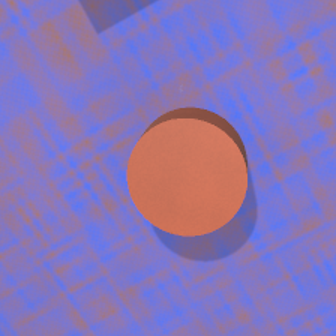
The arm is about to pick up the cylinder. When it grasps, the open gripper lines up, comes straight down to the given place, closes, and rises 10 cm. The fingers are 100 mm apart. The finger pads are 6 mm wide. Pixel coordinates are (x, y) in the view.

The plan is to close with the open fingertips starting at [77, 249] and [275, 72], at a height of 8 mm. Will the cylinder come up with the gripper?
Yes
